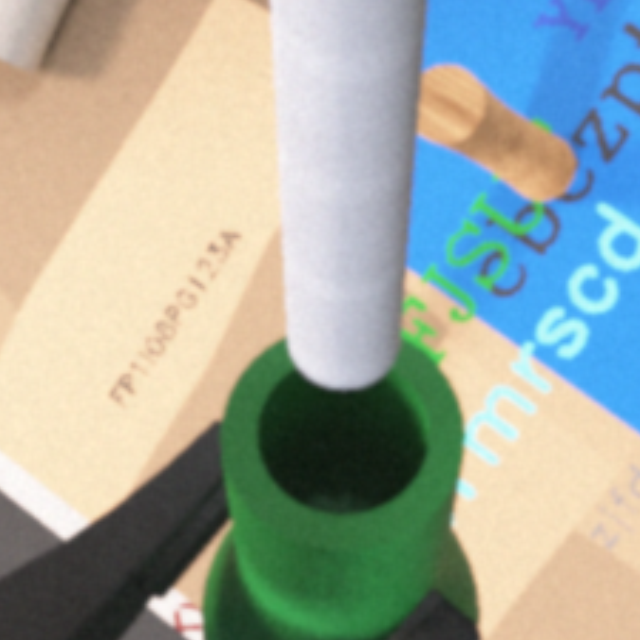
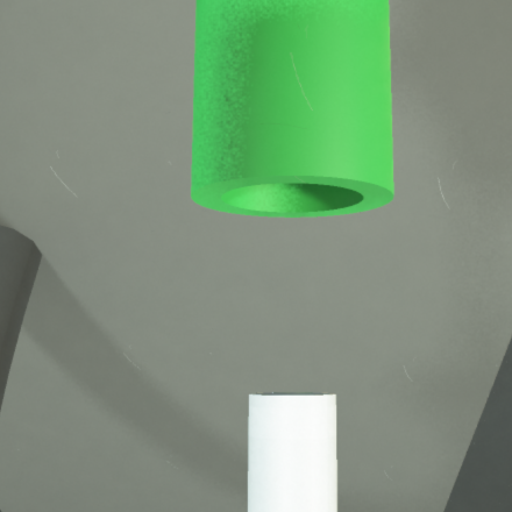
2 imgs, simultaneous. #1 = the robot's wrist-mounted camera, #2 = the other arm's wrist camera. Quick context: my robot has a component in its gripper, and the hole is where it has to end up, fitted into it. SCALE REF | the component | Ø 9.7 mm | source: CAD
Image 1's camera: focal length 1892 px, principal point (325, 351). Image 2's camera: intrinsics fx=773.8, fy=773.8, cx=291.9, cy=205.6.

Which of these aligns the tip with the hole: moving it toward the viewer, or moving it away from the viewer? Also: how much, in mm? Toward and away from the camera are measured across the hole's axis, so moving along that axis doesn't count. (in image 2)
0.0 mm
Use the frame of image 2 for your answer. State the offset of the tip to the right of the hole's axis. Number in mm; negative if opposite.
0.0
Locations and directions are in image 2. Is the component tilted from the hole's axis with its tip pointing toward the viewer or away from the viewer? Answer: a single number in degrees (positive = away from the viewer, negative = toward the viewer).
0.0
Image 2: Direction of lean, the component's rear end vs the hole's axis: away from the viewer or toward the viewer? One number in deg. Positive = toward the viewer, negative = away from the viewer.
0.0
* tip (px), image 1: (344, 336)
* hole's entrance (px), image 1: (343, 433)
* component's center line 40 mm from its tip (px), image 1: (348, 84)
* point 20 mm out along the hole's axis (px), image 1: (344, 347)
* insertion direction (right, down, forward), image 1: [0.00, 0.41, 0.91]
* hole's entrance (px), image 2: (292, 199)
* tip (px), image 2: (292, 393)
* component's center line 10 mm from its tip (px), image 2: (292, 488)
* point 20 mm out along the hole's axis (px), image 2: (292, 373)
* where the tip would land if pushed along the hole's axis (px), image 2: (292, 199)
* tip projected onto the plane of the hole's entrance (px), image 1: (343, 433)
